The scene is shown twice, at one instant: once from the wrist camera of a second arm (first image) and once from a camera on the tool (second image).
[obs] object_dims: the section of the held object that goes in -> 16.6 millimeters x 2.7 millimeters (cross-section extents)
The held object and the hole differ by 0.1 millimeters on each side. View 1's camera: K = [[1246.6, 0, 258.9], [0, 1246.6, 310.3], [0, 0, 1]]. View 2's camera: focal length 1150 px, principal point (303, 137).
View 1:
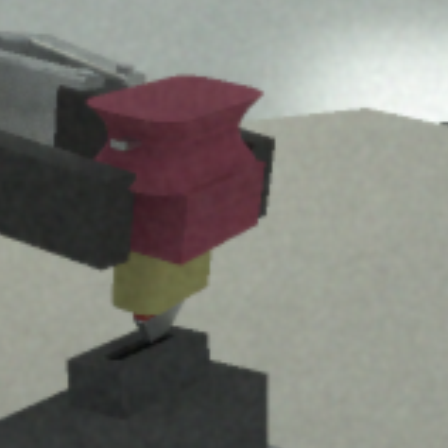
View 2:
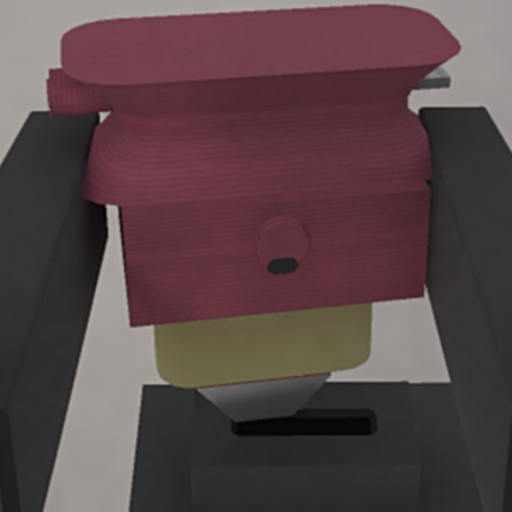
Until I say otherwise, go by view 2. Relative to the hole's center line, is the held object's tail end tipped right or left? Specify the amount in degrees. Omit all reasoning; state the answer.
1 degree left
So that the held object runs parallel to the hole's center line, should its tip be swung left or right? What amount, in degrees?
1 degree left
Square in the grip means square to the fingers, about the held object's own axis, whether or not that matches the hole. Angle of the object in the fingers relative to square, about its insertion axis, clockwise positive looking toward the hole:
-9°
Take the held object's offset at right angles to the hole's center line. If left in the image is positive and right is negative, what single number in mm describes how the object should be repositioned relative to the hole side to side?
-5.1 mm
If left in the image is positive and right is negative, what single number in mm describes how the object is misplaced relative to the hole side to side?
+5.1 mm
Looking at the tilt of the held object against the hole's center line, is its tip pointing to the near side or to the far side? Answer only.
Near side
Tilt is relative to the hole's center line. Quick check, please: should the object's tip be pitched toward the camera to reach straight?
No
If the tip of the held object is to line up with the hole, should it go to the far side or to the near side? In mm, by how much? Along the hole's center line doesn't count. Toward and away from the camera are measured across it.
0.3 mm to the near side
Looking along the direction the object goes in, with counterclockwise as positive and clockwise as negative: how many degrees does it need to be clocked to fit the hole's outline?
-9°
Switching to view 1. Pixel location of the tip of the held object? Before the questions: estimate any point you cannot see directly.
(157, 335)
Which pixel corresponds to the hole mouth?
(139, 346)
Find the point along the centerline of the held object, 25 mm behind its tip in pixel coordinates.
(167, 221)
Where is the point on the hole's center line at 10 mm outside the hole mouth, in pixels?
(137, 299)
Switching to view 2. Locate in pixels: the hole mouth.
(304, 422)
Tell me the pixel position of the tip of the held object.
(263, 415)
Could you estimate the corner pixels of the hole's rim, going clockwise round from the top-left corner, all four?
(237, 413), (370, 412), (372, 430), (237, 431)
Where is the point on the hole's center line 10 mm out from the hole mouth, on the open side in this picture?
(306, 364)
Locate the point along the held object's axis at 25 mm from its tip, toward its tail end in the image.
(262, 243)
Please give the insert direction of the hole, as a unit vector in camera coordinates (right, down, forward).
[-0.03, 0.84, 0.54]
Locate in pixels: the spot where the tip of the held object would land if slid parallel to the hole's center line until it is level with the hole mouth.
(263, 419)
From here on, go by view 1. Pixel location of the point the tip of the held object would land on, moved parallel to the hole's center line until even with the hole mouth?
(157, 339)
